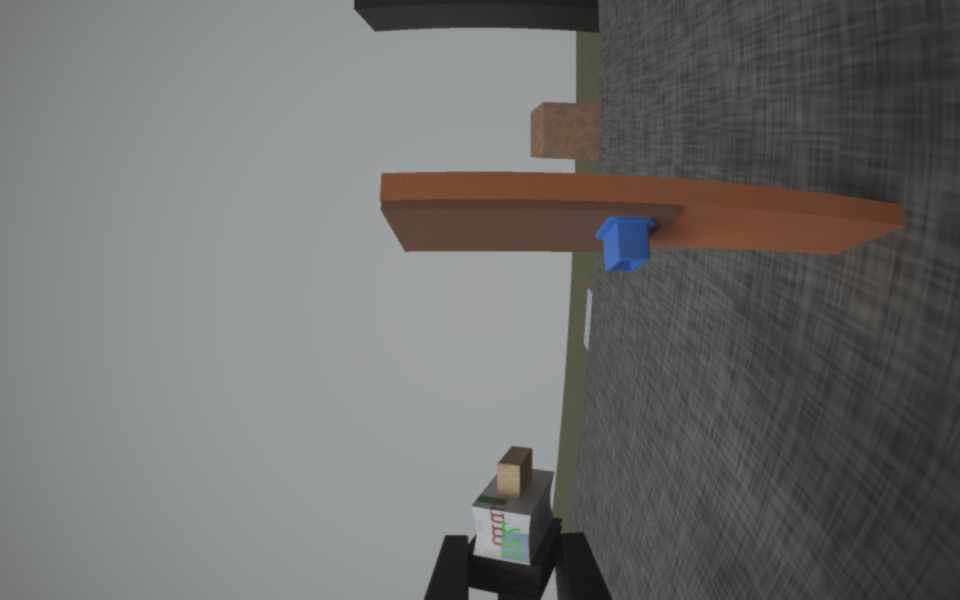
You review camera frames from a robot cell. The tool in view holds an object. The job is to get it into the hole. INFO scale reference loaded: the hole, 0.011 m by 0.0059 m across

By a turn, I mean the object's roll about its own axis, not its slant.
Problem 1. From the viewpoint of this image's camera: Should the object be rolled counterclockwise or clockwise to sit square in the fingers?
counterclockwise
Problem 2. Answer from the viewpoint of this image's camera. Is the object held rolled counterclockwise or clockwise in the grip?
clockwise
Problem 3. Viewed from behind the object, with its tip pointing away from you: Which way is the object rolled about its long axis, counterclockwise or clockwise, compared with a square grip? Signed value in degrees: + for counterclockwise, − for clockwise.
21
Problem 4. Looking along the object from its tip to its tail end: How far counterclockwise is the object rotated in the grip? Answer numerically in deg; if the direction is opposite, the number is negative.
-21
